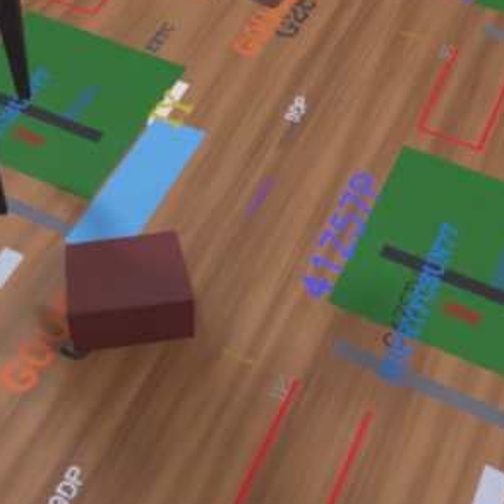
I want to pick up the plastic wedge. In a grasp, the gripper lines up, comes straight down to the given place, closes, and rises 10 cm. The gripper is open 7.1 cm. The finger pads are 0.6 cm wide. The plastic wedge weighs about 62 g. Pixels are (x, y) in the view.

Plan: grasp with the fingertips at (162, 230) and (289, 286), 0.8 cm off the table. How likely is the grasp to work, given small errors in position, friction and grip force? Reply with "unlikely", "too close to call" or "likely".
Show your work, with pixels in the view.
Way in: clear.
The fingers overlap it by 0.1 cm from their tips.
They meet a corner or a slope.
That's too steep for friction to hold.
Answer: unlikely
